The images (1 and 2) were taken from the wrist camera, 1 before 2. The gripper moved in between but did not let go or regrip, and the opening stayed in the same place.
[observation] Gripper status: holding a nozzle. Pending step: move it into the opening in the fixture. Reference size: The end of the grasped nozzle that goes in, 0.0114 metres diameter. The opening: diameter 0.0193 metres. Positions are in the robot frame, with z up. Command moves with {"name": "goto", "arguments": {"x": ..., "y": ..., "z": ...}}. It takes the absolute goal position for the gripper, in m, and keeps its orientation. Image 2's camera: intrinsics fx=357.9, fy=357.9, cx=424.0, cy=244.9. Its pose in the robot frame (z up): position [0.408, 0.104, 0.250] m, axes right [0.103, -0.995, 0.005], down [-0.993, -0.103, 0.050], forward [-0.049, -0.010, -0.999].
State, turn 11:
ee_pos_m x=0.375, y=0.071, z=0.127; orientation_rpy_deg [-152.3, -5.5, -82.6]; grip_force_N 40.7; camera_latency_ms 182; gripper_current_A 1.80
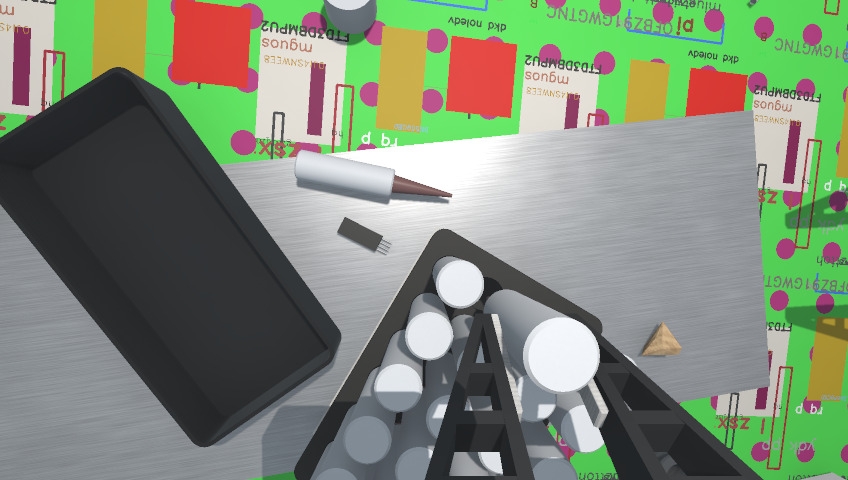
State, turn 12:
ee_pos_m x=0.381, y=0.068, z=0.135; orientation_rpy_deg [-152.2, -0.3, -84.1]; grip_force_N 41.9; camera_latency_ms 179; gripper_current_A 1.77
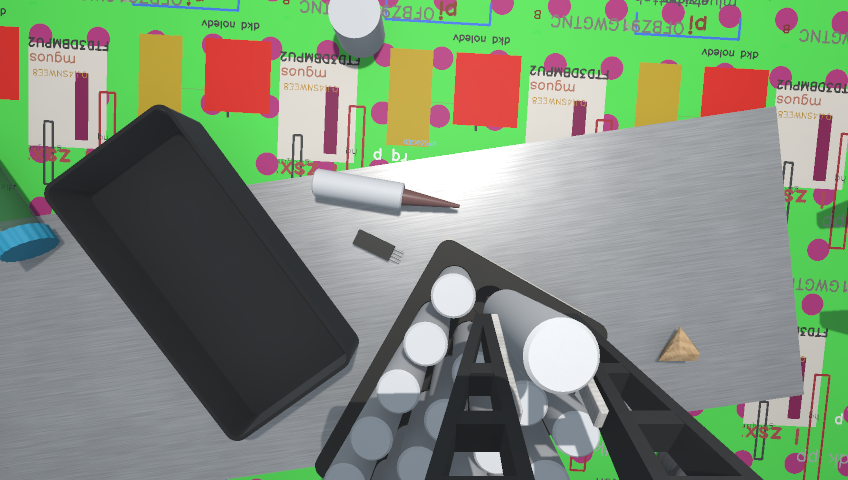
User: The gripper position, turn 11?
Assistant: x=0.375, y=0.071, z=0.127
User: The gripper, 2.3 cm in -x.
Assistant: {"name": "goto", "arguments": {"x": 0.358, "y": 0.068, "z": 0.135}}
